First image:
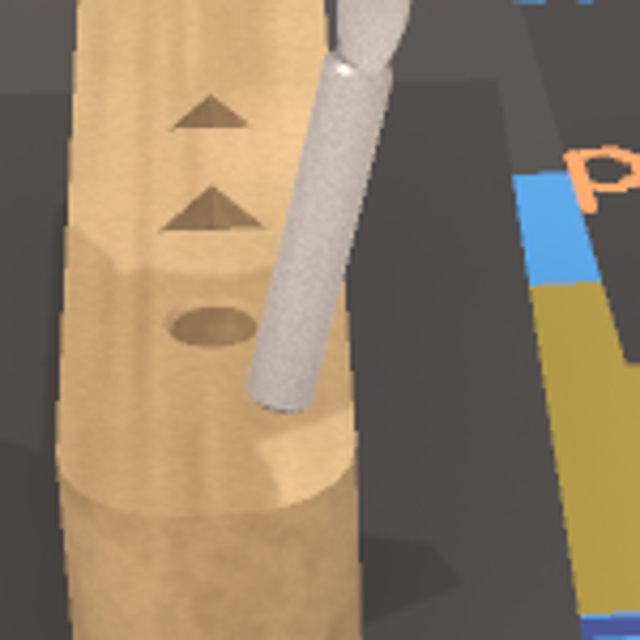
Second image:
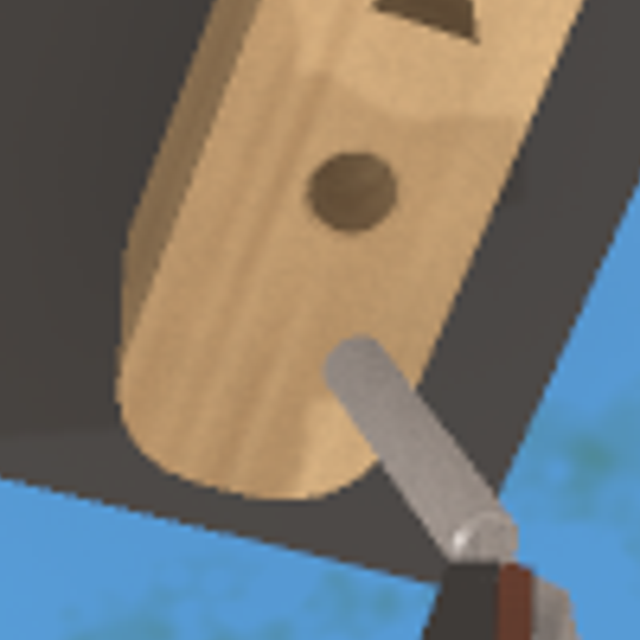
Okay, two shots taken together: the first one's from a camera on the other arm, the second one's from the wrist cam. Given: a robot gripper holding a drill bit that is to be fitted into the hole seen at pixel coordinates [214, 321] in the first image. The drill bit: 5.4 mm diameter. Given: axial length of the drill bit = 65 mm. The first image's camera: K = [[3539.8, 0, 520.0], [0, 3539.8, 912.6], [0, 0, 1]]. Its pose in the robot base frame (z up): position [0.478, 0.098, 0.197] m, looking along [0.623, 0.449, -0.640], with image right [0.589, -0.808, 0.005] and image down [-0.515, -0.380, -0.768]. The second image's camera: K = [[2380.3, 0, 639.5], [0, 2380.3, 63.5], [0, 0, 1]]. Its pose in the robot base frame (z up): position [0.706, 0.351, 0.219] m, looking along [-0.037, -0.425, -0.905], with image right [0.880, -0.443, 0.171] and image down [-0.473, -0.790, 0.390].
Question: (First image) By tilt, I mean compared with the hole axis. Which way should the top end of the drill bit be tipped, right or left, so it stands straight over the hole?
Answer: It should be tipped left.
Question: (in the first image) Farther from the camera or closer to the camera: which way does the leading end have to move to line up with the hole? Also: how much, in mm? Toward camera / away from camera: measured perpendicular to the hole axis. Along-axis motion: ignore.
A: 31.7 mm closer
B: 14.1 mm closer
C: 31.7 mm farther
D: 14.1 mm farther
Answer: D
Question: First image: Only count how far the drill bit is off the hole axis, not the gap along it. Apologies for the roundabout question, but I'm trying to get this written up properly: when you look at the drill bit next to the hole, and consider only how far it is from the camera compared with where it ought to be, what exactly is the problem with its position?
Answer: It's too close to the camera
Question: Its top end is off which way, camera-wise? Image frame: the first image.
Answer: Away from the camera.
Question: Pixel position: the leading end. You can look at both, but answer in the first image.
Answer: (277, 400)
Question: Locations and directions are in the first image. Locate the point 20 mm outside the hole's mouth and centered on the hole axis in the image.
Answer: (201, 103)
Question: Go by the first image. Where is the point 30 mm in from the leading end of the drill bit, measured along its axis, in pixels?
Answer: (362, 50)
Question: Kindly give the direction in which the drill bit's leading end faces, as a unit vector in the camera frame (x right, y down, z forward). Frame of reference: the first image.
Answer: [-0.25, 0.82, 0.52]
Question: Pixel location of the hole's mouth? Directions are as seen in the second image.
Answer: (353, 196)
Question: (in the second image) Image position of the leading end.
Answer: (352, 362)
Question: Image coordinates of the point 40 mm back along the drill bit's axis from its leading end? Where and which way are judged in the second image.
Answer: (548, 632)
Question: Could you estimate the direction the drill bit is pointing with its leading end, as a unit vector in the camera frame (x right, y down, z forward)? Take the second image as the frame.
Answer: [-0.44, -0.36, 0.82]
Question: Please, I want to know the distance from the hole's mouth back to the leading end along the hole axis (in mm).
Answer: 0.7 mm
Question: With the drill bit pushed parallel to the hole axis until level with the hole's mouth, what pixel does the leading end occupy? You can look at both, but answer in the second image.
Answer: (352, 358)
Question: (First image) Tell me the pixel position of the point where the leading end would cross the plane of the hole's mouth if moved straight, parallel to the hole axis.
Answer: (278, 408)
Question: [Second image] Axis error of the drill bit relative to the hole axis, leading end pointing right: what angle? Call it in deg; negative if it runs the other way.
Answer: -16
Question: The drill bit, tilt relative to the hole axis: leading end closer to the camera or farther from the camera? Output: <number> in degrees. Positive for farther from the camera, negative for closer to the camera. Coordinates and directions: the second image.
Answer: -1
